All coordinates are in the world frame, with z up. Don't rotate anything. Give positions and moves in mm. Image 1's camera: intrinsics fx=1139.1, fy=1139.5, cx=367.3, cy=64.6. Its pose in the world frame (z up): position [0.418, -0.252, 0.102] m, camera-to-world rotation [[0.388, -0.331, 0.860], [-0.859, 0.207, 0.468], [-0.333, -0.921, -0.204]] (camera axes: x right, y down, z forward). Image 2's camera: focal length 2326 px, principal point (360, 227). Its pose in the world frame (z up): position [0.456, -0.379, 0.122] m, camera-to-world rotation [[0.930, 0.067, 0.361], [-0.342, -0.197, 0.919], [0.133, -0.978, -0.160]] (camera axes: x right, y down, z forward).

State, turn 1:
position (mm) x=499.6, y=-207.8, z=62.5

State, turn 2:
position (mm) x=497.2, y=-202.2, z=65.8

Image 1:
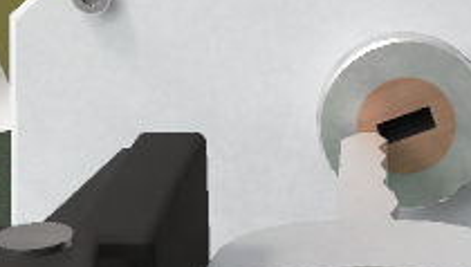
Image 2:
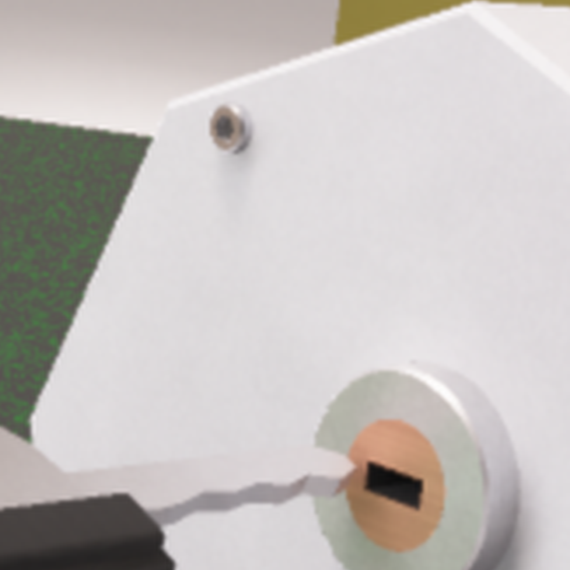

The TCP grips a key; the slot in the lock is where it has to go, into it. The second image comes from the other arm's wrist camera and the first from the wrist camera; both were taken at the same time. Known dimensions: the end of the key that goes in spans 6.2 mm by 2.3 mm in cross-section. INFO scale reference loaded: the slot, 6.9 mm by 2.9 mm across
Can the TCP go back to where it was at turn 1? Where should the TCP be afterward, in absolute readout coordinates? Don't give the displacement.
x=499.6, y=-207.8, z=62.5
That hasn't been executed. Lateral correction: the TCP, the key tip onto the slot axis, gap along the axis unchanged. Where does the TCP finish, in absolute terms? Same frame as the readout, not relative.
x=499.5, y=-206.7, z=65.7
